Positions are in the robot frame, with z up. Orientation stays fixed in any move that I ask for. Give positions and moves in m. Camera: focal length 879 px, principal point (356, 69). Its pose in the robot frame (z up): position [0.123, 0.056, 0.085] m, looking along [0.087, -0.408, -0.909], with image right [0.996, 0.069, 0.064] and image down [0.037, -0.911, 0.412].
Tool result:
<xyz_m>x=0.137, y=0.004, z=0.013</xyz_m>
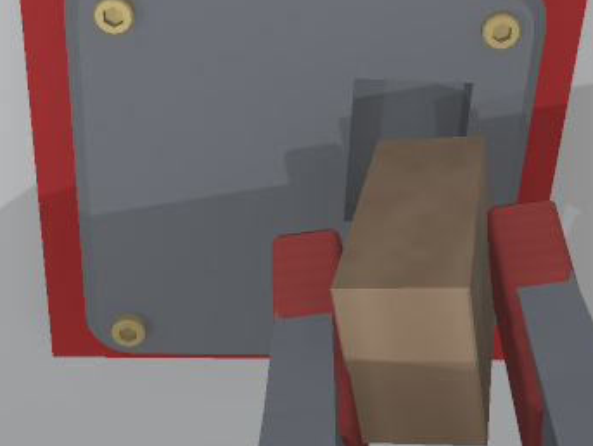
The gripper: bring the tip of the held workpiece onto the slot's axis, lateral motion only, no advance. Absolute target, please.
x=0.134, y=0.008, z=0.013
